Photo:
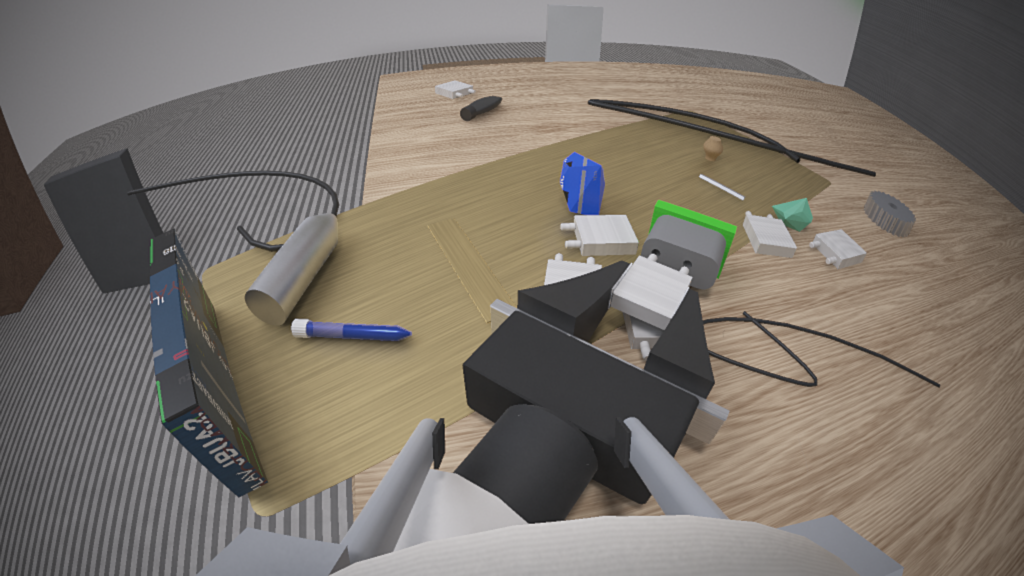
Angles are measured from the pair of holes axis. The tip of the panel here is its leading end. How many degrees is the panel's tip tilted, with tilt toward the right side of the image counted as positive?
4°
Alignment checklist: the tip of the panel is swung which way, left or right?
right
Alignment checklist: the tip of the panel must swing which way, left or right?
left
